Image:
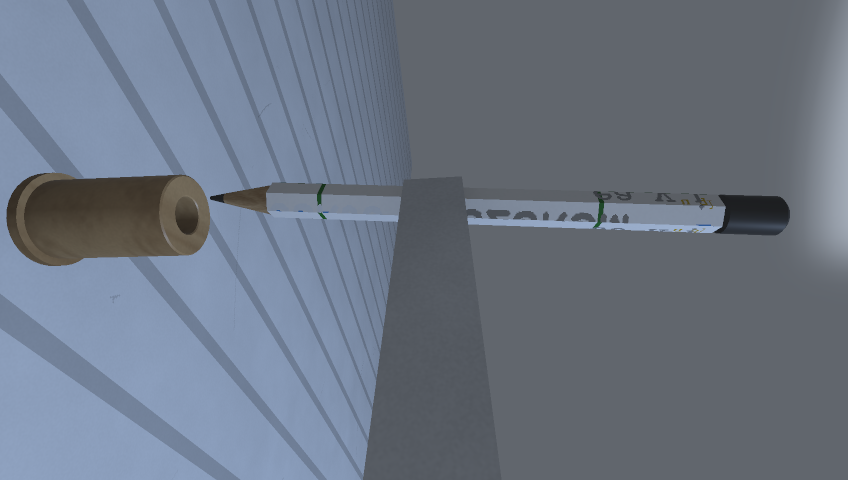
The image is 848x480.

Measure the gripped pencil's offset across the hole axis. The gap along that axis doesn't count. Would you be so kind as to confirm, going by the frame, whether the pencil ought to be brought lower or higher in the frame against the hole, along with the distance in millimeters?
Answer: Lower, 5 mm
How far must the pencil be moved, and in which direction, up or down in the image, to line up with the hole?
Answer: 5 mm down
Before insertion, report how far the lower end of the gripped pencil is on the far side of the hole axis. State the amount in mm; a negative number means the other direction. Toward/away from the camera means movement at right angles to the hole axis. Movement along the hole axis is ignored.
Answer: 5
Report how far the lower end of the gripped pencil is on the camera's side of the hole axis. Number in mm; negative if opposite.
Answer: -5
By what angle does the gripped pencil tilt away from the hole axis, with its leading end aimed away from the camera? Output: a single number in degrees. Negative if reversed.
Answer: 1
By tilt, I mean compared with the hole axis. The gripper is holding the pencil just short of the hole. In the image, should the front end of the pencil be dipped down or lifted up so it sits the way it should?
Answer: down
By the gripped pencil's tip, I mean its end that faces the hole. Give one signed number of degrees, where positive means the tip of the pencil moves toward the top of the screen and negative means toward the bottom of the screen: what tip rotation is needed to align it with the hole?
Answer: -4
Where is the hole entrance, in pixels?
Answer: (188, 215)
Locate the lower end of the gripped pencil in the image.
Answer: (210, 198)
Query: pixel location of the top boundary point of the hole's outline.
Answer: (186, 196)
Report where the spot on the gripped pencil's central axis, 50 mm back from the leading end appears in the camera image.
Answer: (383, 203)
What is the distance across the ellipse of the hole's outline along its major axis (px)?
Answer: 38 px
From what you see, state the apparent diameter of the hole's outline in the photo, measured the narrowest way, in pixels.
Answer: 23 px
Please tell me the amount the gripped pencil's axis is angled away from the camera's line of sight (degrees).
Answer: 58°
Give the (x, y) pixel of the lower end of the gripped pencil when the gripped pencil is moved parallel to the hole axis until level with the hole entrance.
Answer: (197, 198)
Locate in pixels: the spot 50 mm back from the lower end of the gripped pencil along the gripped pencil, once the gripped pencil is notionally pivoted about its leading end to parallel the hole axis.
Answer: (384, 191)
